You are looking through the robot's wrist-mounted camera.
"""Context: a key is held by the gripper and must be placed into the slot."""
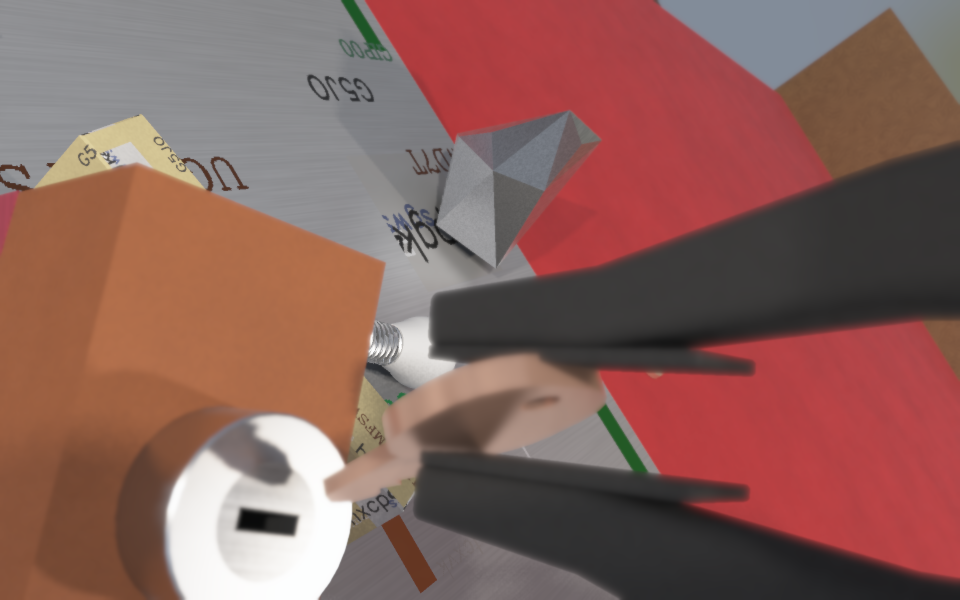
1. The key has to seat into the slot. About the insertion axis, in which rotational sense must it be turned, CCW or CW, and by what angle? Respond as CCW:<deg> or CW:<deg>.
CW:8

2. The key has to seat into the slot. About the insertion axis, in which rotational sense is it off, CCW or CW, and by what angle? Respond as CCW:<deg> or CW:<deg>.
CCW:8

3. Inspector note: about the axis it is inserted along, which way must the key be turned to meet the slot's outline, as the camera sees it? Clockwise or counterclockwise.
clockwise

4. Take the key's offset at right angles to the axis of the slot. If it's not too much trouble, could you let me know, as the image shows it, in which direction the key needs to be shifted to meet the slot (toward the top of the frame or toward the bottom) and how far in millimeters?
Toward the bottom of the frame, 5 mm

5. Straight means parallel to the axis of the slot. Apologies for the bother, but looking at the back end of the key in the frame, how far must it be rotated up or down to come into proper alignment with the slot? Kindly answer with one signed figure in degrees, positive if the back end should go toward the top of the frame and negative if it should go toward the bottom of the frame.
-23°

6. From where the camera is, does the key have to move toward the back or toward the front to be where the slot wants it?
front

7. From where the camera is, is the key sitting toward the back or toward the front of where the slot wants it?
back

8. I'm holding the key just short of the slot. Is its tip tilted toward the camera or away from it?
Away from the camera.

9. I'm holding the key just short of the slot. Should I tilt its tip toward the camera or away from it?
Toward the camera.

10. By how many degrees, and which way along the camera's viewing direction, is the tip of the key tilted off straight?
8° away from the camera
